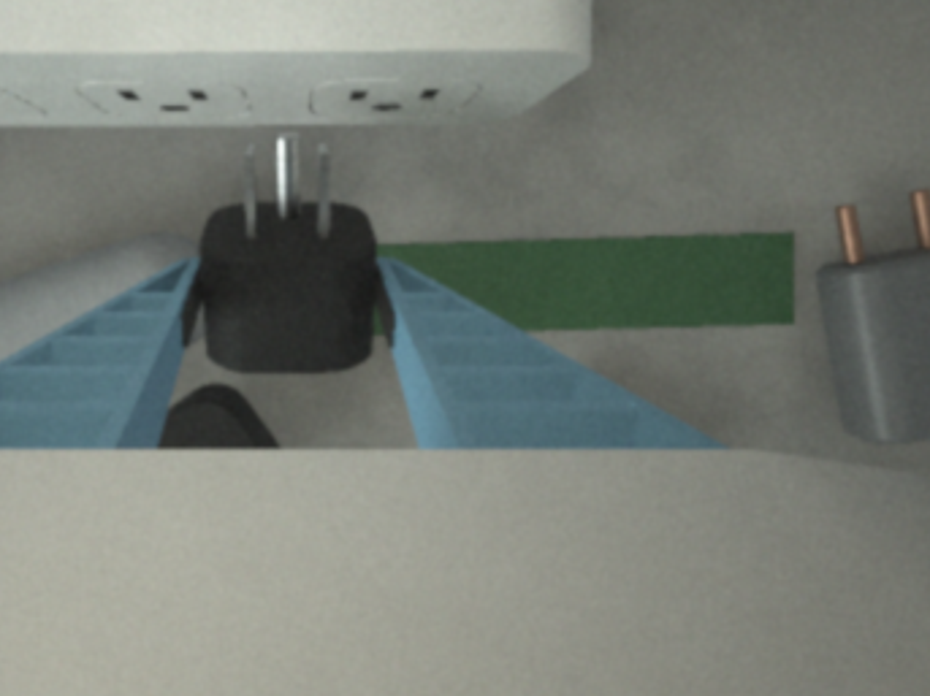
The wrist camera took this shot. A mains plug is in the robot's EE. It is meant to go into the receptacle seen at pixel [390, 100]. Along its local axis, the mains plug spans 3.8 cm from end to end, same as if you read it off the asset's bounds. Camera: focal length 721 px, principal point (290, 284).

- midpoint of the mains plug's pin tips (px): (286, 140)
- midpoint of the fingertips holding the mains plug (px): (288, 272)
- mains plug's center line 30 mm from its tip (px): (288, 296)
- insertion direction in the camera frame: [0.00, -1.00, -0.04]
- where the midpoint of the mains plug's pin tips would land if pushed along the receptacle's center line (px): (286, 89)
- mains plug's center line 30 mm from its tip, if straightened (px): (286, 310)
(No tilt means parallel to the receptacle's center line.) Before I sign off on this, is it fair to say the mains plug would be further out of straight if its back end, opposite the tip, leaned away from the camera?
Yes
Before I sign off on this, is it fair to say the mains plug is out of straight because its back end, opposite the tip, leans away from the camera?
Yes
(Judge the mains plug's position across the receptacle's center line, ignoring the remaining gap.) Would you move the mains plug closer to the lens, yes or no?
No
